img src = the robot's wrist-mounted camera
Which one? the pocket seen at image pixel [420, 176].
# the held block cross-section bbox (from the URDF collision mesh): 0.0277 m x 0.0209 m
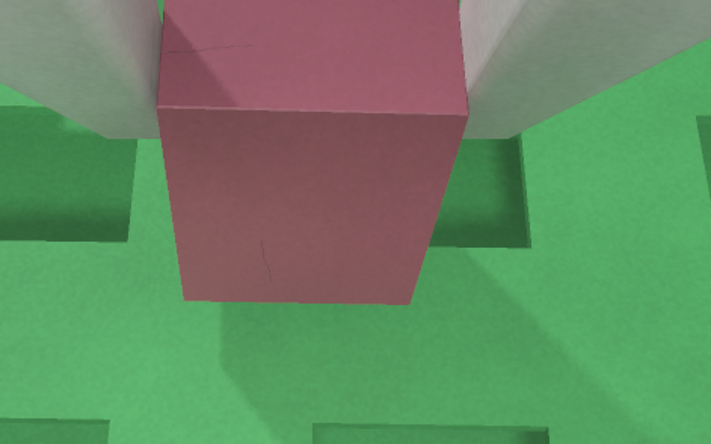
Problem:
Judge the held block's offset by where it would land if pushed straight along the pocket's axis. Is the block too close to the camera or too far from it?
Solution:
Too close

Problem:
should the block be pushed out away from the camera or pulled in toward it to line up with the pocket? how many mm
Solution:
pushed out away from the camera, 13.2 mm

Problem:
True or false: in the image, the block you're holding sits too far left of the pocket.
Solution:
True

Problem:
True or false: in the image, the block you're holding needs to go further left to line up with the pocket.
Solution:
False

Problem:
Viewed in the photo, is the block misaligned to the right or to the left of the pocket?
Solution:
Left

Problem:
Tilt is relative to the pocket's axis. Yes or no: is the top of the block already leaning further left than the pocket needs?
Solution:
no
